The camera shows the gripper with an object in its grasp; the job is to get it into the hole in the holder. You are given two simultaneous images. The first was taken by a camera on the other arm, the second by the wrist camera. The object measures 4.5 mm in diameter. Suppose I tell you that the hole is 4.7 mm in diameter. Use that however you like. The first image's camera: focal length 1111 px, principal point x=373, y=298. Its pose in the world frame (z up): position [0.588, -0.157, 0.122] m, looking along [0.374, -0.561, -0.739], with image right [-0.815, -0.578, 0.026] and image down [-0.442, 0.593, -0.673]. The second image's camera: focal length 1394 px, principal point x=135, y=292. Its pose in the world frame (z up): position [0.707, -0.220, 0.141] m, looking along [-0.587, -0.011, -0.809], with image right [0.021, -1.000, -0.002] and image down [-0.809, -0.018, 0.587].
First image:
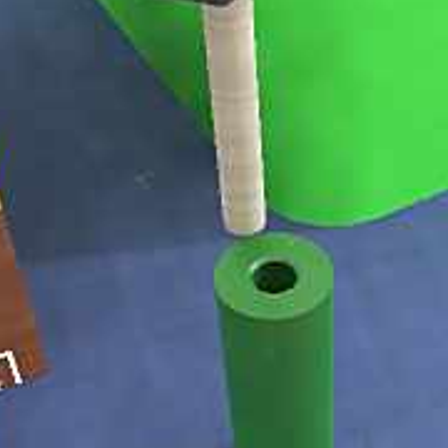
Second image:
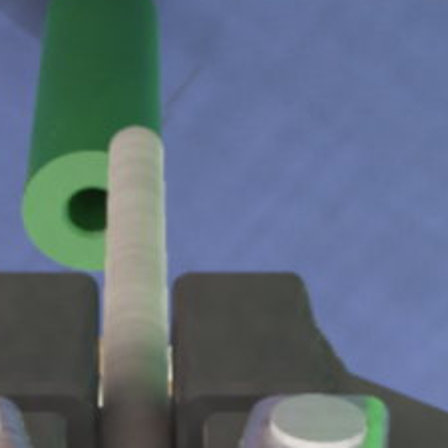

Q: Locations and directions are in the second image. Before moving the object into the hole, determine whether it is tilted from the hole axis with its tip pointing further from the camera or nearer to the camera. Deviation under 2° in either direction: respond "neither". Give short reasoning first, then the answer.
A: If it were straight, the object would be seen about 30° from end-on
It's seen about 30° from end-on
Its back end leans 30 - 30 = 0°
Answer: neither
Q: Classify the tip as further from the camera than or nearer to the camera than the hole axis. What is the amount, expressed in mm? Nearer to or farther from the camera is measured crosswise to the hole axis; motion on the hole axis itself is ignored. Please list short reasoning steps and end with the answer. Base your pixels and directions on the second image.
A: The second image: tip at x=136, y=148, hole at x=92, y=212
The first image: tip at x=244, y=222, hole at x=273, y=274
Let g be the gap along the axis, d the offset away from the second image's camera, and s the offset to the right in the second image
s ≈ 3.6 mm
In the second image it looks -5.6 mm out along the axis: 0.54 g + 0.84 d - 0.02 s = -5.6
In the first image it looks 5.7 mm out along the axis: 0.69 g - 0.48 d + 0.54 s = 5.7
Solving: g = 0.6 mm, d = -7.0 mm
Answer: nearer, 7.0 mm
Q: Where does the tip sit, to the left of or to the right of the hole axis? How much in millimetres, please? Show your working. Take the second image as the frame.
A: Tip at x=136, y=148, hole at x=92, y=212
Gap along the axis ≈ 0.7 mm
Pushed straight in, it lands at x=136, y=144
Its miss has a component of 41.5 px to the right
Scale that way ≈ 11.62 px/mm
Offset = 41.5 / 11.62 = 3.6 mm
Answer: right, 3.6 mm
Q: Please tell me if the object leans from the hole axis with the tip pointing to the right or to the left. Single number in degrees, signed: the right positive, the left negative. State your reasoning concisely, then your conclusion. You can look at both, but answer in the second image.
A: Tip at x=136, y=148
30 mm back along its center line: x=135, y=374
If it were straight, that would be at x=135, y=374
The difference has a component of 0.0 px to the right
At about 14.96 px/mm, that's 0.0 / 14.96 = 0.0 mm
Its back end leans asin(0.0 / 30) = 0° that way
Answer: 0
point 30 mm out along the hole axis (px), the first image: x=259, y=28
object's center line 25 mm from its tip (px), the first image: x=228, y=24
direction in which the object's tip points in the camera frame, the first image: [-0.03, 0.67, 0.74]
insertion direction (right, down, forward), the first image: [-0.03, 0.67, 0.74]
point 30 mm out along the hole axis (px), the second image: x=81, y=444
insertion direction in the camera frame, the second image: [0.00, -0.59, 0.81]
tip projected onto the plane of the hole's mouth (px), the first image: x=245, y=227
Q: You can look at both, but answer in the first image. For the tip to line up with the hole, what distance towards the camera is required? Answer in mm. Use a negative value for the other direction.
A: 7.3
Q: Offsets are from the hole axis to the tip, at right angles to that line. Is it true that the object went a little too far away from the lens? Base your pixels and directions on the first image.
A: Yes
